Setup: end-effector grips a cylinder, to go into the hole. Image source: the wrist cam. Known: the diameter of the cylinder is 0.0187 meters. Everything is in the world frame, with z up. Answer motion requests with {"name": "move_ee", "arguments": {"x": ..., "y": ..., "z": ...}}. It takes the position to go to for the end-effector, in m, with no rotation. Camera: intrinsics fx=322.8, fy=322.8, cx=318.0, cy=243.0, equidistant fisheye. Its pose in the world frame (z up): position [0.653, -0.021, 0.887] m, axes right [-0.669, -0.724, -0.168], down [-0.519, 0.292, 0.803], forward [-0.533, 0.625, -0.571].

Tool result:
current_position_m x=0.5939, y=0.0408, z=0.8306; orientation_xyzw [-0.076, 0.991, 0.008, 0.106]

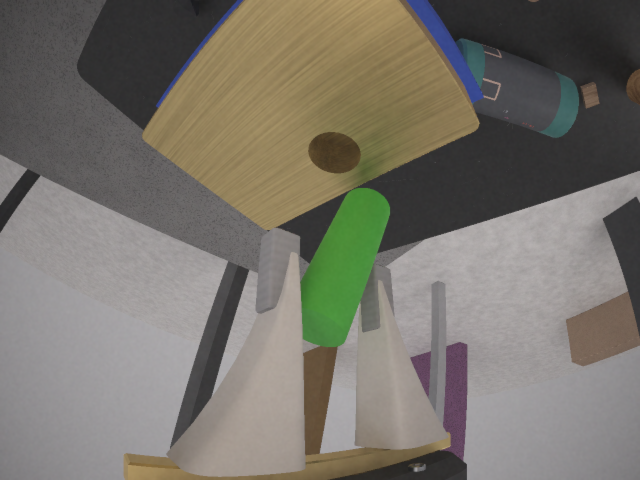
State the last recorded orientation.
[-0.076, 0.991, 0.008, 0.106]

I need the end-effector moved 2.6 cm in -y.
{"name": "move_ee", "arguments": {"x": 0.5939, "y": 0.0148, "z": 0.8306}}

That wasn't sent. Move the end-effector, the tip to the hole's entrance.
{"name": "move_ee", "arguments": {"x": 0.6174, "y": 0.0387, "z": 0.8230}}
